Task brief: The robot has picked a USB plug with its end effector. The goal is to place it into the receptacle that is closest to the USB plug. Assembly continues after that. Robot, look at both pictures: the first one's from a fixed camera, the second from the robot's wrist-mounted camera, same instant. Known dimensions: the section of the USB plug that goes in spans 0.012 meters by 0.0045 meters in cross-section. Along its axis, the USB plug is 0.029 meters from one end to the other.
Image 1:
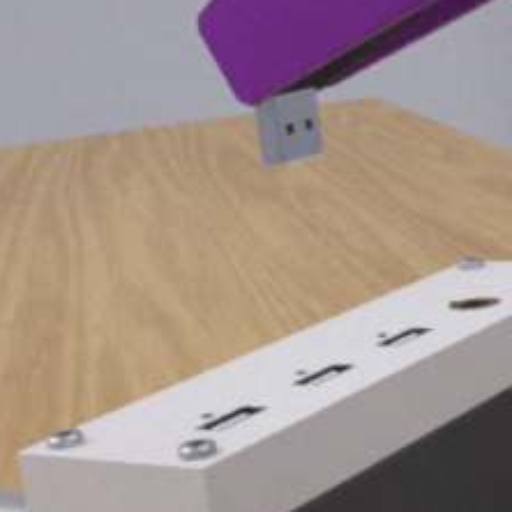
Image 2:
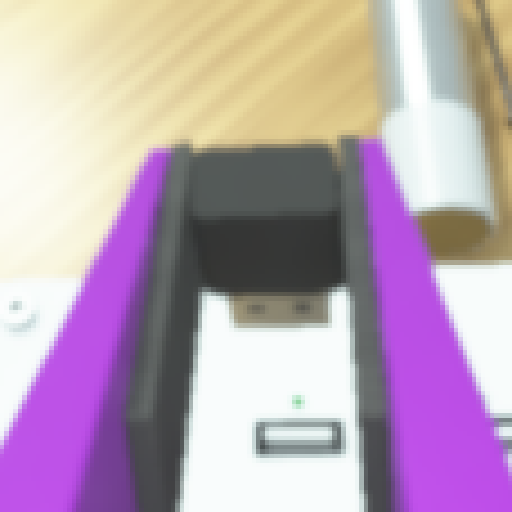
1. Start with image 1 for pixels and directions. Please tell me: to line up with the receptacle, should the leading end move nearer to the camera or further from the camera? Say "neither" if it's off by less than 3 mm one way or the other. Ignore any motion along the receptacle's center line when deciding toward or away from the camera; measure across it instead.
neither
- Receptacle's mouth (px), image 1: (324, 374)
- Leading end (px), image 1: (293, 159)
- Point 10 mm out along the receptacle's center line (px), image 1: (316, 320)
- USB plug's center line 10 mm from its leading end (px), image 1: (285, 102)
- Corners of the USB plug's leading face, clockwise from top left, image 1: (262, 166), (304, 154), (324, 153), (282, 165)
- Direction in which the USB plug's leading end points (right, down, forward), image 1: [0.11, 0.97, 0.21]
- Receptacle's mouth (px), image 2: (299, 437)
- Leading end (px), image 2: (281, 312)
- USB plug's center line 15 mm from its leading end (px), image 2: (273, 250)
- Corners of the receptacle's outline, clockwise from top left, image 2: (255, 421), (342, 420), (344, 454), (255, 455)
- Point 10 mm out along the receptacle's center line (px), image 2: (295, 410)
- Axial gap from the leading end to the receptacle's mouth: 39.1 mm
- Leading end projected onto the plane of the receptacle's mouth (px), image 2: (299, 437)
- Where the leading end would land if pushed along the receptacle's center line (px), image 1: (324, 374)
